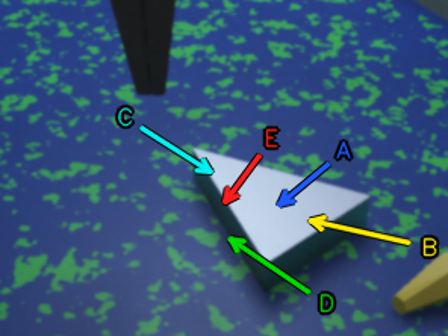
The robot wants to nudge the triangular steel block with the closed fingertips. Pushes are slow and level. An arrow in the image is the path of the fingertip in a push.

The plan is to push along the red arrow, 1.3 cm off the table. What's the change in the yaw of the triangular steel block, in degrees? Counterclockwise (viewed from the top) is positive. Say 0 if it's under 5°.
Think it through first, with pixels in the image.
The push goes from (259, 155) to (225, 201).
In the image, it goes mostly down.
The center of mass is at (274, 214). Projected to the push's height, it's at (274, 209).
The push's line passes left of the center of mass.
Pushing down, left of the center of mass, turns it counterclockwise.
Answer: 37
